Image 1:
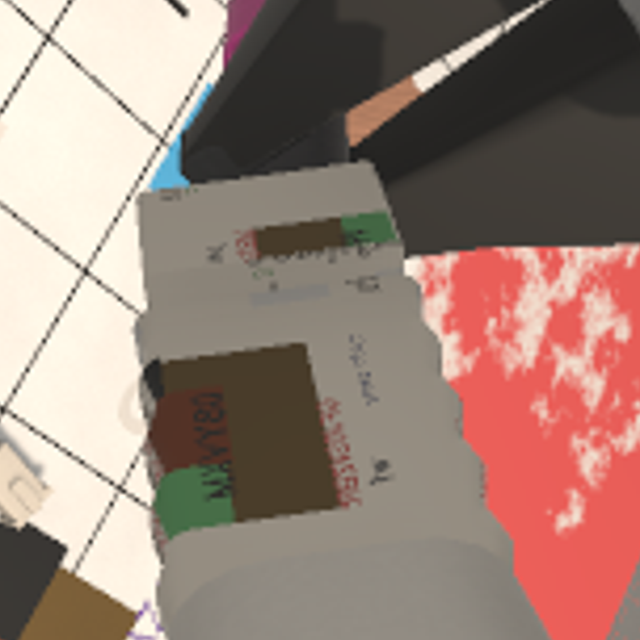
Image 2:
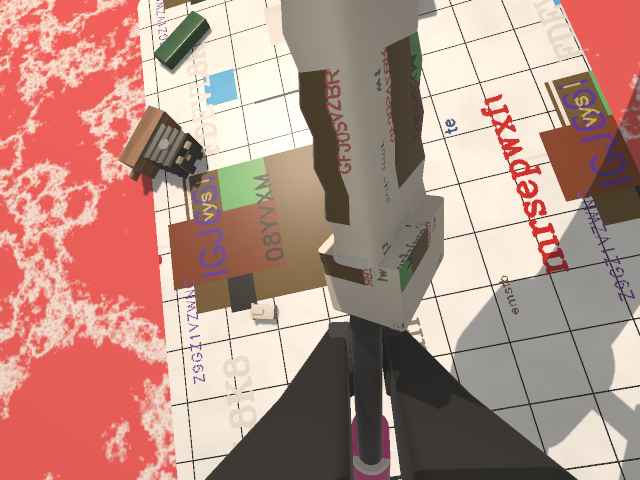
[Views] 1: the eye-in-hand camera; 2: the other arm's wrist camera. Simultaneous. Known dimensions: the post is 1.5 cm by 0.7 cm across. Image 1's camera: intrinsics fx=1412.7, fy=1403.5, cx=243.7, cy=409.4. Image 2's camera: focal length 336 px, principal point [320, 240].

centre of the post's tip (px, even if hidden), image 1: [288, 239]
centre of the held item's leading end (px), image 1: [261, 241]
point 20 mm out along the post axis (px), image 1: [287, 345]
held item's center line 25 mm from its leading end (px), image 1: [294, 394]
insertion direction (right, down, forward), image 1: [0.03, -0.61, 0.79]
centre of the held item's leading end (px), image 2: [390, 281]
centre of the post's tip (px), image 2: [365, 309]
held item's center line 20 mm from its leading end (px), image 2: [381, 198]
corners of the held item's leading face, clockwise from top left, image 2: [380, 242], [445, 255], [404, 334], [330, 309]
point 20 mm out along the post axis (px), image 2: [363, 232]
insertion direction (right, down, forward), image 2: [0.09, 0.87, 0.49]
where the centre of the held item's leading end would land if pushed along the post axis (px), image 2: [390, 310]
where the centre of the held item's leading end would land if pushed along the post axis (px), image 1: [262, 202]
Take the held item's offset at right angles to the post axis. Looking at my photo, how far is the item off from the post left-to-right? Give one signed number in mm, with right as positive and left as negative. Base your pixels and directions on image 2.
+5 mm
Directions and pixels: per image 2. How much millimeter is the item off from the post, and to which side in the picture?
5 mm to the right
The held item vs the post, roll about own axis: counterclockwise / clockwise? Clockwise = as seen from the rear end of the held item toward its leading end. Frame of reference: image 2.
clockwise
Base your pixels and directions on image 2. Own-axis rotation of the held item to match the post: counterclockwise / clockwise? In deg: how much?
26° counterclockwise
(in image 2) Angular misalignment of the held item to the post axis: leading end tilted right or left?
right
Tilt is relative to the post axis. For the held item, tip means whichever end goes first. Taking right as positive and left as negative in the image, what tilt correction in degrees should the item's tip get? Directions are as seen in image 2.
-6°
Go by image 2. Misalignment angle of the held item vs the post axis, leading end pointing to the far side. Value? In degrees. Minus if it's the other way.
6
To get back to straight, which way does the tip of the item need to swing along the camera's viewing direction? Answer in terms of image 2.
Toward the camera
